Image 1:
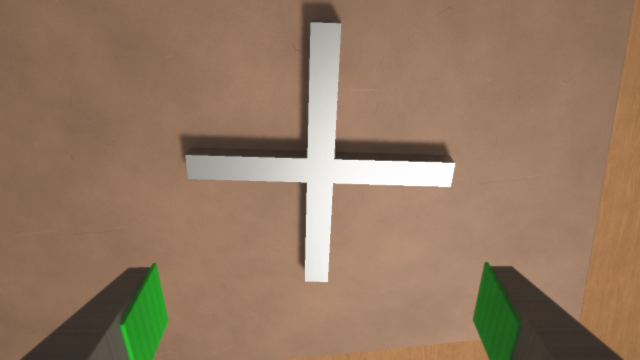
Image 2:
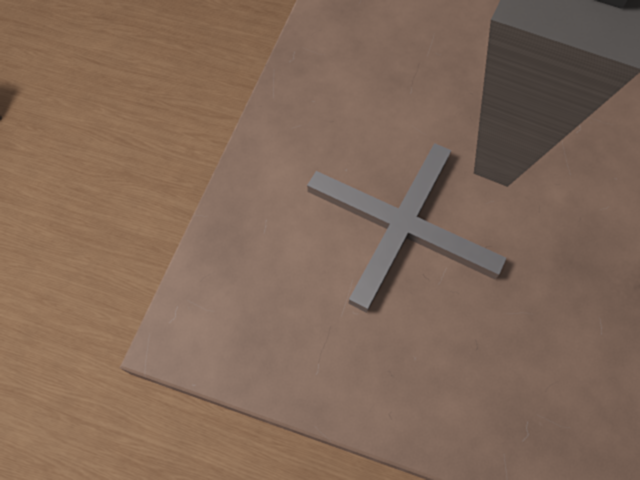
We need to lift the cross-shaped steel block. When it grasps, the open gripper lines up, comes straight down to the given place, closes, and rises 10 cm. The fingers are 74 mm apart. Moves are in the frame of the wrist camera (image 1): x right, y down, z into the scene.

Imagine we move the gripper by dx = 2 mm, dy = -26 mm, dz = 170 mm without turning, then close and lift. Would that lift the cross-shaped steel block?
No.

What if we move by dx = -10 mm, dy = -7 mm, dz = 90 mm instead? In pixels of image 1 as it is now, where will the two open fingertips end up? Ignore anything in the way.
(214, 224) and (382, 223)

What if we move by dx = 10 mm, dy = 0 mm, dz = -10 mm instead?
(195, 304) and (543, 303)
